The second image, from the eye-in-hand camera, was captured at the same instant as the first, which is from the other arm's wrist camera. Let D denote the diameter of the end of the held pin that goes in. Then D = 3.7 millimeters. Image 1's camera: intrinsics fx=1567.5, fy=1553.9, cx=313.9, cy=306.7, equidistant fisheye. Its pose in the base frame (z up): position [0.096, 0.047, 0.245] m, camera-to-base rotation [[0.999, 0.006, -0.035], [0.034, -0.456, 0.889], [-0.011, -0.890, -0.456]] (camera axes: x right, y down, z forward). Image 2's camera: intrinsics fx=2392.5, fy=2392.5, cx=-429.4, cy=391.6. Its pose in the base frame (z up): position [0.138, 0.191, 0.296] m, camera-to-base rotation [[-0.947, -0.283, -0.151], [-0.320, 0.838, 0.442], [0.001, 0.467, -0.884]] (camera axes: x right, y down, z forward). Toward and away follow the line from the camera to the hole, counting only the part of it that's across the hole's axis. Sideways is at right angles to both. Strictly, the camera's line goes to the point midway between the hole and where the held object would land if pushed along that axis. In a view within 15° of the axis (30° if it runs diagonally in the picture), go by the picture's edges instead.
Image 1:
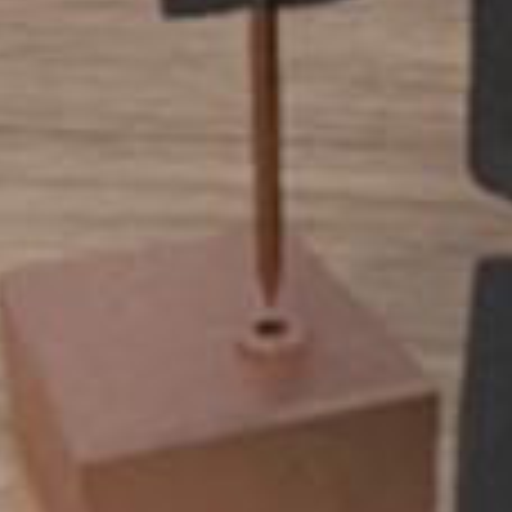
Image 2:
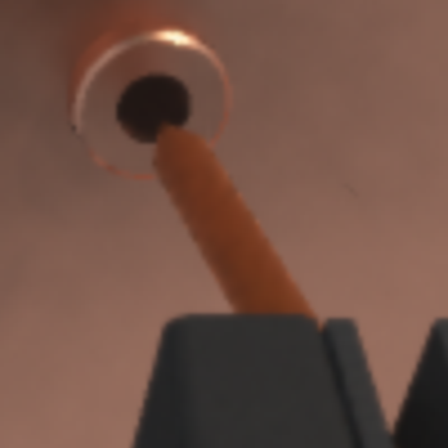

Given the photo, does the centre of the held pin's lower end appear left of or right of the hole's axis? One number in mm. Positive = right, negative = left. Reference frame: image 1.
0.0
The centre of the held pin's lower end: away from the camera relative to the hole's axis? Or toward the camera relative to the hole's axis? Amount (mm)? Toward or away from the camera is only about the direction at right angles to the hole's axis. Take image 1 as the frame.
0.1 mm away
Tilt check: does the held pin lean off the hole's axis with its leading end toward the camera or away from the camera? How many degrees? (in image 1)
0°
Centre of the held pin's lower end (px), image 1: (270, 307)
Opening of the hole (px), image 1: (271, 327)
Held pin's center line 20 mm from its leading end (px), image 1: (267, 169)
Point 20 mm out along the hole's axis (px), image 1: (267, 191)
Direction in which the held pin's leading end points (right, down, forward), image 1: [0.01, 0.89, 0.46]
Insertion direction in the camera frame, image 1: [0.01, 0.89, 0.46]
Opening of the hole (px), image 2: (153, 108)
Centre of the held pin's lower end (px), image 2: (163, 127)
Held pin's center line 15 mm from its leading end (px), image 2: (218, 220)
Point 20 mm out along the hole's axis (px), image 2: (227, 231)
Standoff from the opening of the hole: 2.9 mm
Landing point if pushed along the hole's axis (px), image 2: (153, 110)
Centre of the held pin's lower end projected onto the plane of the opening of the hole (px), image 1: (271, 327)
